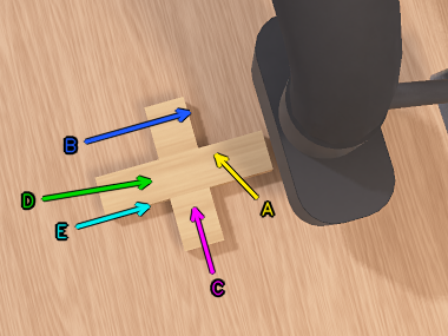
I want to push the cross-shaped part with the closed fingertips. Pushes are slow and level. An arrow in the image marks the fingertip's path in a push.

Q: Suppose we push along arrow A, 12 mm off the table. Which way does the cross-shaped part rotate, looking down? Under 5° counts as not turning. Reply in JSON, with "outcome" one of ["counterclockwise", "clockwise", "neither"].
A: {"outcome": "counterclockwise"}
